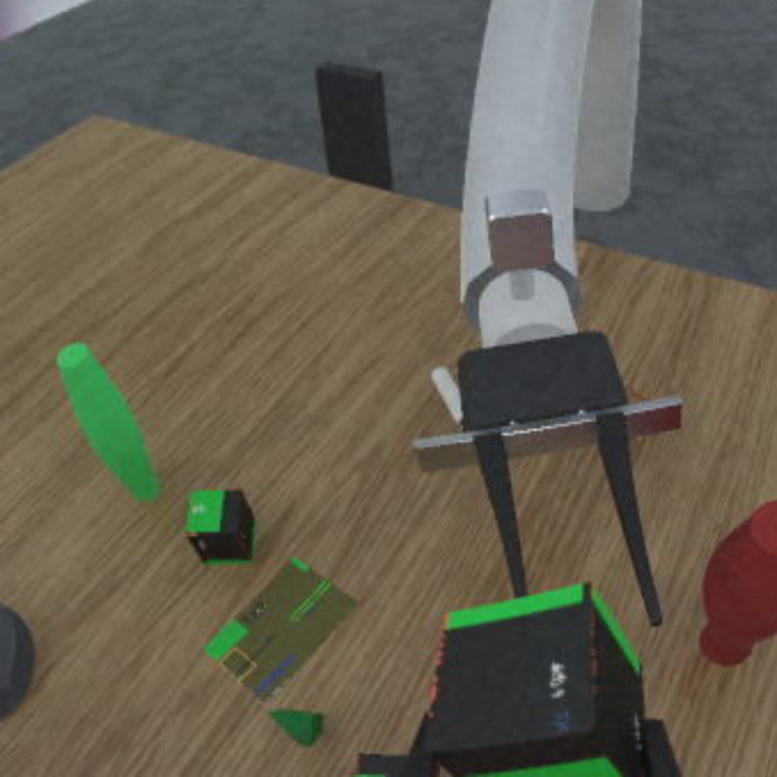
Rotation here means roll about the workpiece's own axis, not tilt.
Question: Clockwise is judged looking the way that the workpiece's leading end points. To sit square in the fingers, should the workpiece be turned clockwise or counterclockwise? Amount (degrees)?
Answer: Clockwise, 24 degrees
